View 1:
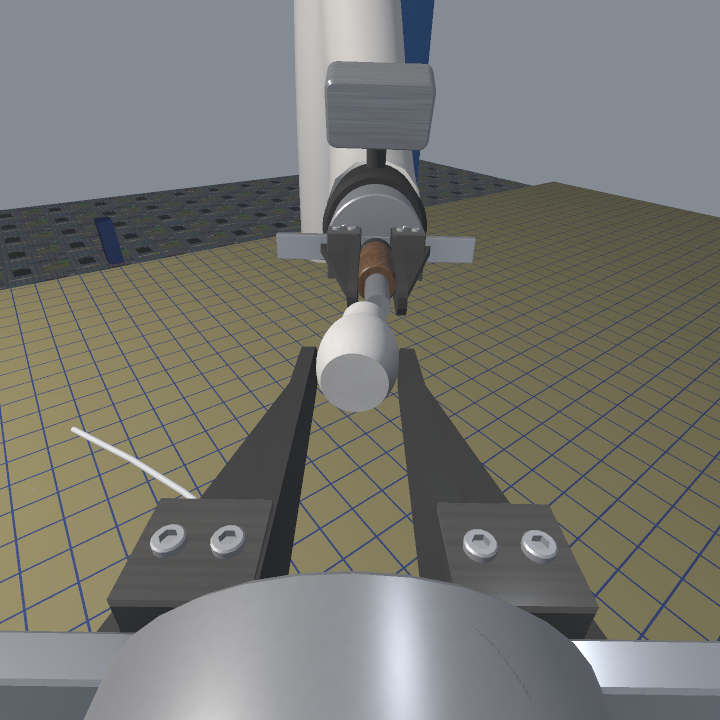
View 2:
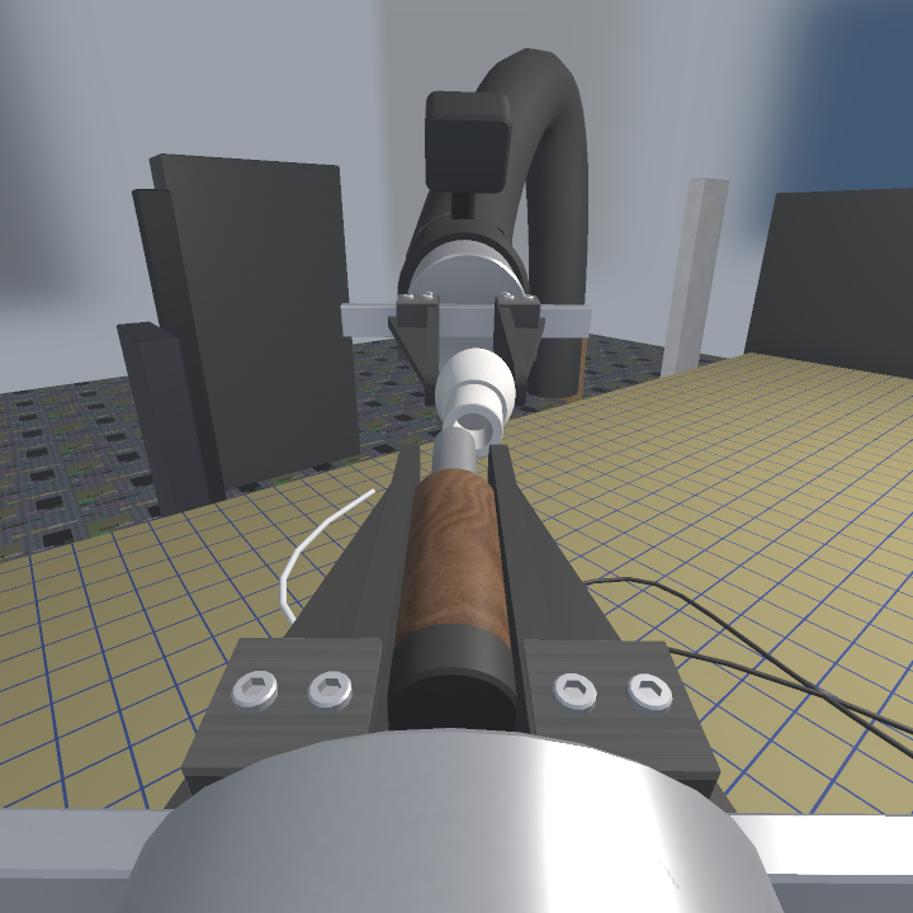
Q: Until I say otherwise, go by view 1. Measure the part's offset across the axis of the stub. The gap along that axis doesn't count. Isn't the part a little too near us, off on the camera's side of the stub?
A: No
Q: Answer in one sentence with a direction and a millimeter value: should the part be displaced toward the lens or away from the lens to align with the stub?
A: It should be displaced 1.3 mm toward the lens.
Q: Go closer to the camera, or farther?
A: Closer.
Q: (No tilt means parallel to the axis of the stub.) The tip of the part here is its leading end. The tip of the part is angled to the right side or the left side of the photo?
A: It is angled to the right side.
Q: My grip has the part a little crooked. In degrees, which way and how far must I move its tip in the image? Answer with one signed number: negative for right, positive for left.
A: 3.0°
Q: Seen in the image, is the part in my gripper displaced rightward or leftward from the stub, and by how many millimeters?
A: Leftward, 4.8 mm
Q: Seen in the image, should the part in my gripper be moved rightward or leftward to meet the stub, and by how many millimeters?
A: Rightward, 4.8 mm
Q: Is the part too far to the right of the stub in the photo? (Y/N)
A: N
